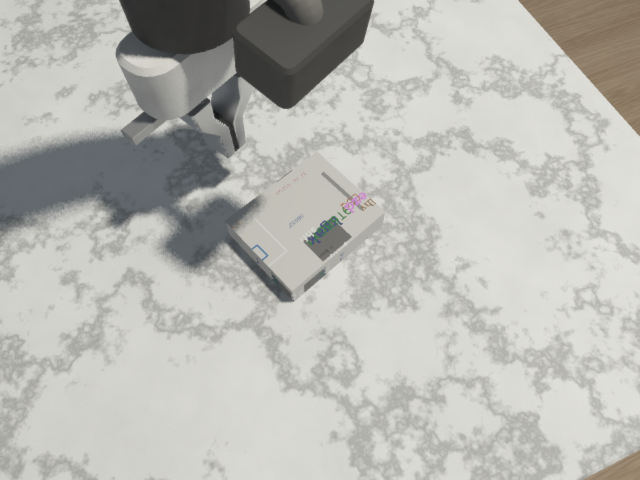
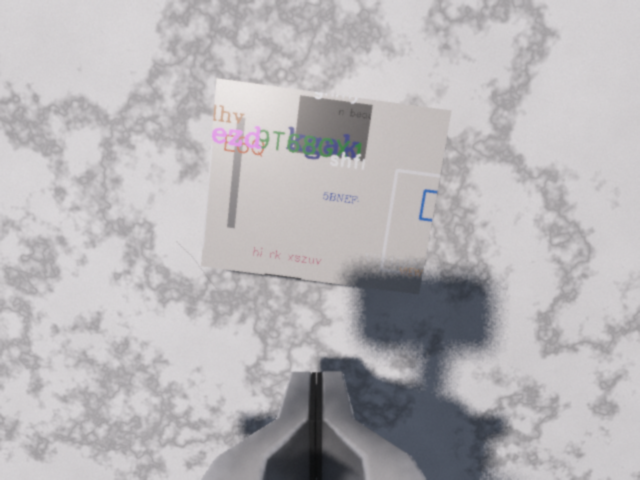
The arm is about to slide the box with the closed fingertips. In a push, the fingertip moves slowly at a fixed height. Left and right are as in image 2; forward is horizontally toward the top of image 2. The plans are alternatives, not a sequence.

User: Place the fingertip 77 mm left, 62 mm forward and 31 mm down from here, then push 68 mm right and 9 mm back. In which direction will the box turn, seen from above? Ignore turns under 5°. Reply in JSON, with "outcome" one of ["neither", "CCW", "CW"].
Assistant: {"outcome": "CCW"}

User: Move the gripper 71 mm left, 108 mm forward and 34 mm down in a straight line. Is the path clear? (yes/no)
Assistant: no

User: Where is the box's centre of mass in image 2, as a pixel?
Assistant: (322, 190)

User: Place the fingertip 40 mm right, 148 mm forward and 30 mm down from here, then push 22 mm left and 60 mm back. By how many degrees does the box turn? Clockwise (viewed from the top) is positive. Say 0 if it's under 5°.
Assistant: 6

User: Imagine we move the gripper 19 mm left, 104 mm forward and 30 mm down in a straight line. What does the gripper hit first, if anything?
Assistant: The box

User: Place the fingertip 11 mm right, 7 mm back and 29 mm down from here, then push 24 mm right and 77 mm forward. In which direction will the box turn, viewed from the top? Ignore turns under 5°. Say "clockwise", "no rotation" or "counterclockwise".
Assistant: counterclockwise

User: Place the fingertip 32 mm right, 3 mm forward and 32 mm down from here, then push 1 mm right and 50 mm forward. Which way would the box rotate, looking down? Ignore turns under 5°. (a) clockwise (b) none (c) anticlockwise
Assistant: c

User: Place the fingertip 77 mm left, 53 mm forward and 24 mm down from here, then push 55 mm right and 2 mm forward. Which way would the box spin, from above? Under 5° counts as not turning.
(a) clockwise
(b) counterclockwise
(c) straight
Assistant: b

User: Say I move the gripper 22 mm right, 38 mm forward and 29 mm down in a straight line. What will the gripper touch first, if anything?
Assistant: The box

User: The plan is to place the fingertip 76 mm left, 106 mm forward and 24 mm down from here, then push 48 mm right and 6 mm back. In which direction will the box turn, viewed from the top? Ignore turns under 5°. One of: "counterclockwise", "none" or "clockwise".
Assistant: clockwise

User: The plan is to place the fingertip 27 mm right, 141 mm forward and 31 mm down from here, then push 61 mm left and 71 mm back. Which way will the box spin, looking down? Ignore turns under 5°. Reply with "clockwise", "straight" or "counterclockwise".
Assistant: counterclockwise
